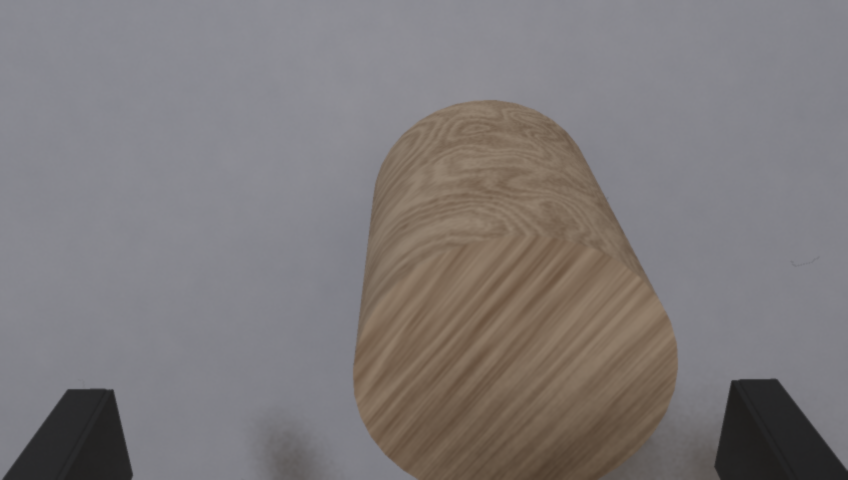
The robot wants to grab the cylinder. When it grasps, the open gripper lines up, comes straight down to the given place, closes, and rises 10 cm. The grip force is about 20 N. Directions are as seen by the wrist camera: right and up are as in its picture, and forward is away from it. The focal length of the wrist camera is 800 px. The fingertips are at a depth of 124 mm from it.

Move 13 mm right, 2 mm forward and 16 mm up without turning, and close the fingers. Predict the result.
It's held firmly, and lifts cleanly.
